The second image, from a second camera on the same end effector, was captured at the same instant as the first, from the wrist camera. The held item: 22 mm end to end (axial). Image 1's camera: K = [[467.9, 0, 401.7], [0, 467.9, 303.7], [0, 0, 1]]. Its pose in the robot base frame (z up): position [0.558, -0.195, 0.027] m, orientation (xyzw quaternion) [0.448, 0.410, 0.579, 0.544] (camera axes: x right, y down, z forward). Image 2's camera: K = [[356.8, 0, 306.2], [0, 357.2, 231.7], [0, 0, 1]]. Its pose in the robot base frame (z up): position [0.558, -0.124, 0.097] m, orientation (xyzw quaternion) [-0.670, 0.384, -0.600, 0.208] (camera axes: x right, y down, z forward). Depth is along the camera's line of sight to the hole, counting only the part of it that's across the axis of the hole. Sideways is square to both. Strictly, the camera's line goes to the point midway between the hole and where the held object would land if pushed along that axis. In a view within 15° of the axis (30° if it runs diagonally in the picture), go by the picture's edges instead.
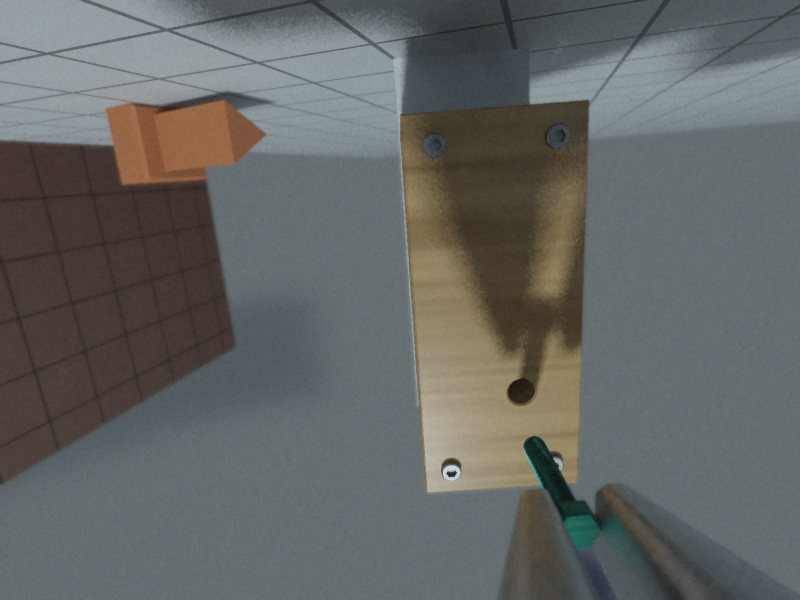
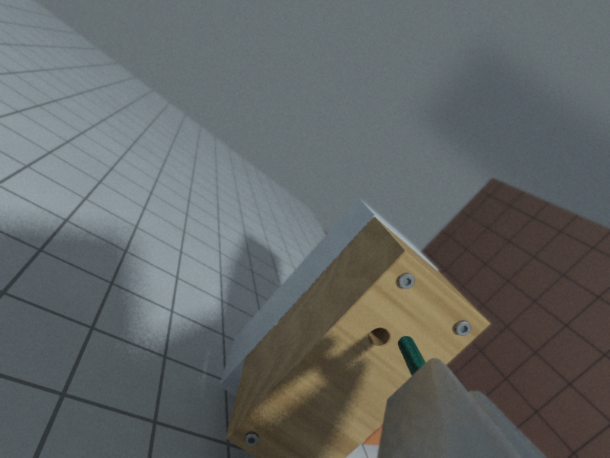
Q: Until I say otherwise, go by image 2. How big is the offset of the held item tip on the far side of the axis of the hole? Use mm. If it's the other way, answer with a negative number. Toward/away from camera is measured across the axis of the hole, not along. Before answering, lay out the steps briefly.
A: Image 2: tip at [405, 342], hole at [379, 337]
Image 1: tip at [533, 445], hole at [521, 392]
Let g be the gap along the axis, d the offset away from image 2's camera, and s the offset to the right in image 2
s ≈ 5.5 mm
In image 2 it looks 3.0 mm out along the axis: 0.56 g + 0.83 d - 0.04 s = 3.0
In image 1 it looks 9.2 mm out along the axis: 0.49 g - 0.69 d + 0.54 s = 9.2
Solving: g = 9.3 mm, d = -2.4 mm
So: -2.4
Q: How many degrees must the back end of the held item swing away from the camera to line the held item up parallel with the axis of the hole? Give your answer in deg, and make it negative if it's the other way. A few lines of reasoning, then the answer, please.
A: If it were straight, the held item would be seen about 36° from end-on
It's seen about 36° from end-on
Its back end leans 36 - 36 = 0°
So: 0
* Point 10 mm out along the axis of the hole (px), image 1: [536, 417]
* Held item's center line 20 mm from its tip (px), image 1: [573, 524]
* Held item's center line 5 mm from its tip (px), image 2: [411, 355]
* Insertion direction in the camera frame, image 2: [-0.01, -0.27, 0.96]
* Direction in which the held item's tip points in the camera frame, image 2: [-0.01, -0.26, 0.96]
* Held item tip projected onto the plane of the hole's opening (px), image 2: [395, 322]
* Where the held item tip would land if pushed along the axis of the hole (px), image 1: [520, 419]
